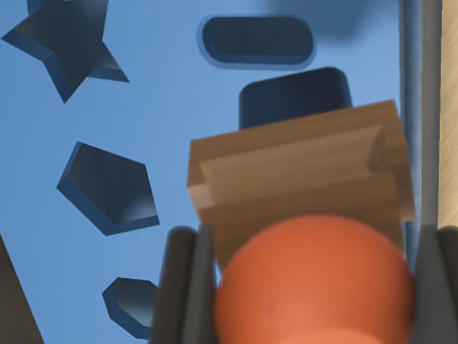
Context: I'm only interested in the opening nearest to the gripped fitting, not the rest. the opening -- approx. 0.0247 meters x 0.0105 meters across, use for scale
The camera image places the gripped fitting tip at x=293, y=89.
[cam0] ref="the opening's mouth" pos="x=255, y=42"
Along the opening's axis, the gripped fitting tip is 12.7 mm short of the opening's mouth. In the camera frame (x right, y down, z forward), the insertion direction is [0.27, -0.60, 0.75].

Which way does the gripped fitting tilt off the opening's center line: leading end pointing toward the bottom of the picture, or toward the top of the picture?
up

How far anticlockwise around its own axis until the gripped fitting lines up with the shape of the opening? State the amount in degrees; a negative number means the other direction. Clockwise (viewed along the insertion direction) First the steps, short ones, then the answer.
Across its leading end, its midline runs from x=242, y=100 to x=344, y=79
Matched to the opening, that would run from x=241, y=96 to x=345, y=83
So it's rolled about 5° anticlockwise
Answer: -5

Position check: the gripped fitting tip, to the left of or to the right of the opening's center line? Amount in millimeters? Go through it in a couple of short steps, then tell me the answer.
Leading end at x=293, y=89, opening at x=255, y=42
Gap along the axis ≈ 12.7 mm
Pushed straight in, it lands at x=309, y=62
Its miss has a component of 54.4 px to the right
Scale that way ≈ 4.61 px/mm
Offset = 54.4 / 4.61 = 11.8 mm
Answer: 11.8 mm right

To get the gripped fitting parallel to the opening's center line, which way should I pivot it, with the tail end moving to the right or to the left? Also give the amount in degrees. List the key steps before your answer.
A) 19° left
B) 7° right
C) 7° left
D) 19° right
Leading end at x=293, y=89
50 mm back along its center line: x=310, y=264
If it were straight, that would be at x=202, y=242
The difference has a component of 104.0 px to the right
At about 6.55 px/mm, that's 104.0 / 6.55 = 15.9 mm
Its tail end leans asin(15.9 / 50) = 19° that way, so its leading end points to the left
Answer: A

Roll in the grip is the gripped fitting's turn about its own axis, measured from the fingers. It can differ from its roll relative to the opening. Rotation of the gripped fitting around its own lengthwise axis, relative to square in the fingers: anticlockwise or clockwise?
anticlockwise

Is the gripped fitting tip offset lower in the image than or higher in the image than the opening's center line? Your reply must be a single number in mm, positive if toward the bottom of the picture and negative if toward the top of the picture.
3.0

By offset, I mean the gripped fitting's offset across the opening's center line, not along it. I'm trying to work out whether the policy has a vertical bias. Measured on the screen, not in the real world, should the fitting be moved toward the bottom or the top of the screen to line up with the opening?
Top

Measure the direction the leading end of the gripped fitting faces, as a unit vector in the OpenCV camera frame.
[-0.05, -0.66, 0.75]

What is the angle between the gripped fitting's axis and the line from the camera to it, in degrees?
31
